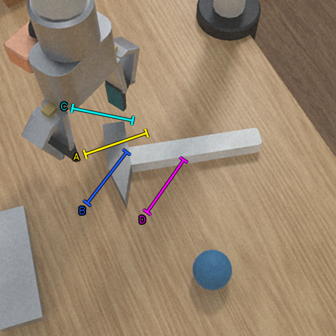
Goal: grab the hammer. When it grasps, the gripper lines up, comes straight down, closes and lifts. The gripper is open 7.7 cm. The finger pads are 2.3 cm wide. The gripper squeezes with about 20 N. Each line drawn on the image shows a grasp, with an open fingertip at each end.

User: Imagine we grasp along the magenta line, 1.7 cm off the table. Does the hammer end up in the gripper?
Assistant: No
